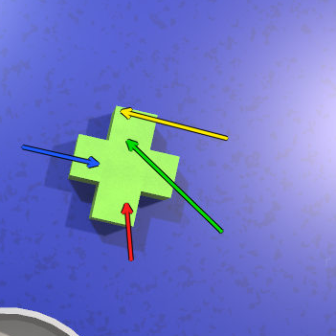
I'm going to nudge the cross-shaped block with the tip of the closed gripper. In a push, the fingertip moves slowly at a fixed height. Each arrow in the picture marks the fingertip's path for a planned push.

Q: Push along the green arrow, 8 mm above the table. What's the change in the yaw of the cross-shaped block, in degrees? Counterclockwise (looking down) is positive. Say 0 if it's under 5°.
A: 41
